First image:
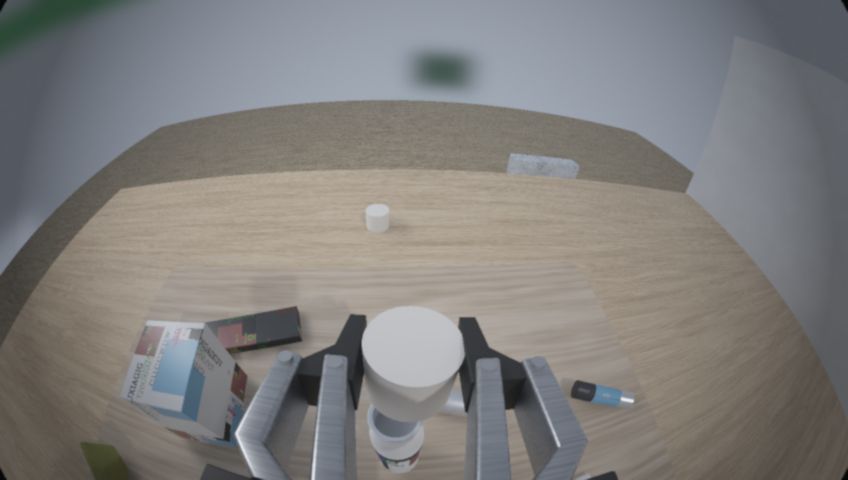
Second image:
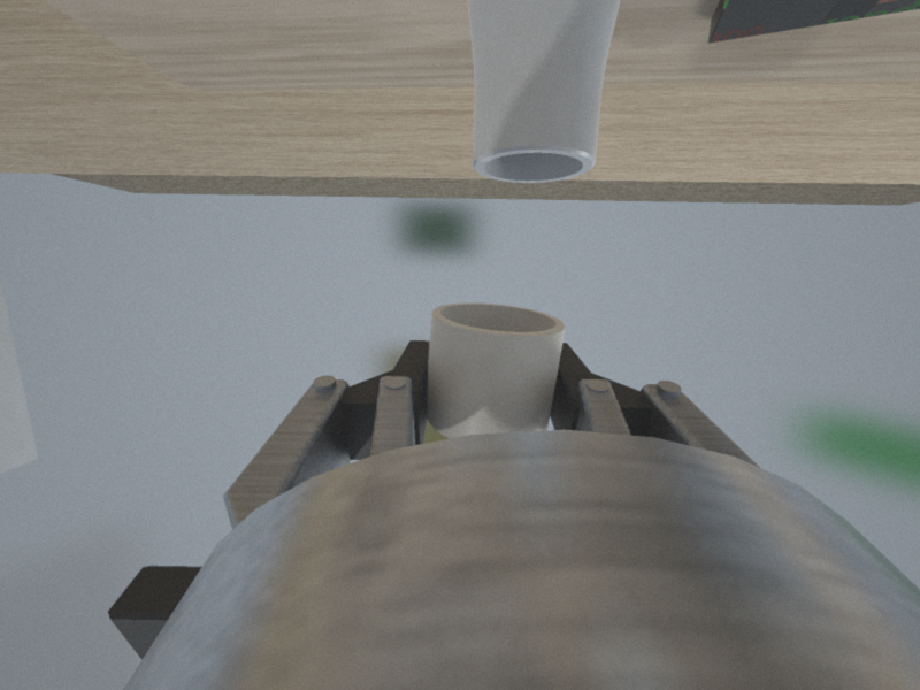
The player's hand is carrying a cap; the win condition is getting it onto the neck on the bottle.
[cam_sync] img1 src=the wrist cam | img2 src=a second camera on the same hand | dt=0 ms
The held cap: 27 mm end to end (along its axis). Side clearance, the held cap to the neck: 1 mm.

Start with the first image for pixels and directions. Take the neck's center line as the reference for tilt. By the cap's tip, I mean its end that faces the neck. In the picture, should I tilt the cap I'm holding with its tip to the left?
No
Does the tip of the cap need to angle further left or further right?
Further right
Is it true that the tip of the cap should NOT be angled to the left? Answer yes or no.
yes
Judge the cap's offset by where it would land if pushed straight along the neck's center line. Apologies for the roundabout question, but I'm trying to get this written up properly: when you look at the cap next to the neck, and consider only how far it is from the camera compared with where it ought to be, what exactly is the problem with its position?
It's too far from the camera
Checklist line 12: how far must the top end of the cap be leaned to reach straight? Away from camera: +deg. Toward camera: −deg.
-6°
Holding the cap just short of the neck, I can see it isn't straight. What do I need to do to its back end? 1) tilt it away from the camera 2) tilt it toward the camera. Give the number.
2
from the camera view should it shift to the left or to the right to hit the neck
to the left
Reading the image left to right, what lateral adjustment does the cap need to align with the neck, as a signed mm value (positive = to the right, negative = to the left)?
-6 mm
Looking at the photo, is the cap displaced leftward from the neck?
No
